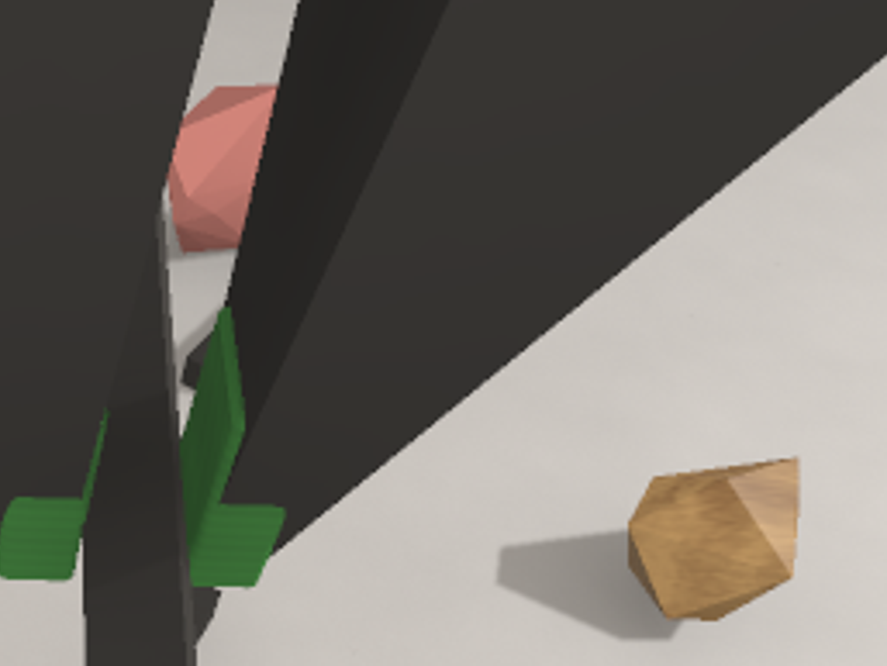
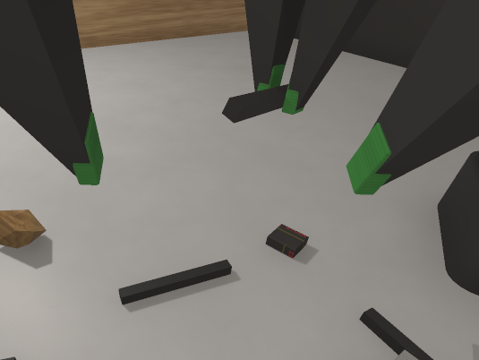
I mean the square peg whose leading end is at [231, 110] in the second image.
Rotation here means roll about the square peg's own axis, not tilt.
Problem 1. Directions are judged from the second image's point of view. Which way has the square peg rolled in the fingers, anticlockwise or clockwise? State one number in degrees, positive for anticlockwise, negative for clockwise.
-19.9
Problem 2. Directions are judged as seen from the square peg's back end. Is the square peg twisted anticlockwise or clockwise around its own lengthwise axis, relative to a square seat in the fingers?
Anticlockwise
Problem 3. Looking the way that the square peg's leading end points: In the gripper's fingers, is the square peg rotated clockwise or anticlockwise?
Anticlockwise
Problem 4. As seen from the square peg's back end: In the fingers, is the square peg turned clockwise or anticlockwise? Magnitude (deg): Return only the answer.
19.9 degrees anticlockwise
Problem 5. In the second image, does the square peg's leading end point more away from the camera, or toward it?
Toward
